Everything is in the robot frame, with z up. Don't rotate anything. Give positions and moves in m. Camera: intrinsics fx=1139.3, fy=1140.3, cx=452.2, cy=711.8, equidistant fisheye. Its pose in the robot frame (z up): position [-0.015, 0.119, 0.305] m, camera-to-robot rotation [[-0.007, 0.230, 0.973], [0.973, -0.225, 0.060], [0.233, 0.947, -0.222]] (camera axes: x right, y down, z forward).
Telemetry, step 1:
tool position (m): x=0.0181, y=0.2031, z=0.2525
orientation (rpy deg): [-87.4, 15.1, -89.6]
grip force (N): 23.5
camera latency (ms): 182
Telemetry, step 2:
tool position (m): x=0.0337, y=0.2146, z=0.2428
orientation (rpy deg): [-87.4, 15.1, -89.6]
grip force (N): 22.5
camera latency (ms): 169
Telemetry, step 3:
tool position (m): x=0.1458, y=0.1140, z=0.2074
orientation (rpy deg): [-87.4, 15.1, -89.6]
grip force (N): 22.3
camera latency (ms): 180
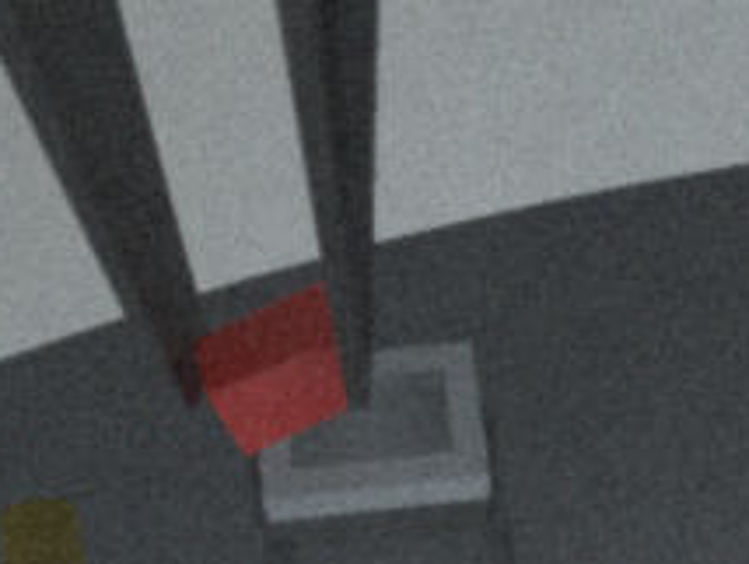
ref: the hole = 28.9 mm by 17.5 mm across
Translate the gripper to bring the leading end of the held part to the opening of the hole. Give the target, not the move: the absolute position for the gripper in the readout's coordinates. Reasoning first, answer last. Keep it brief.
Now at x=0.1458, y=0.1140, z=0.2074
Move by x=0.0088, y=0.0118, z=0.0017
x: 0.1458 + 0.0088 = 0.1546
y: 0.1140 + 0.0118 = 0.1258
z: 0.2074 + 0.0017 = 0.2091
Answer: x=0.1546, y=0.1258, z=0.2091
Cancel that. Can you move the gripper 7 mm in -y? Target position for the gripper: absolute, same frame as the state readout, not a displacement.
x=0.1458, y=0.1070, z=0.2074
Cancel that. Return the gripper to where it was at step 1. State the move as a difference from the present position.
x=-0.1277, y=0.0891, z=0.0451
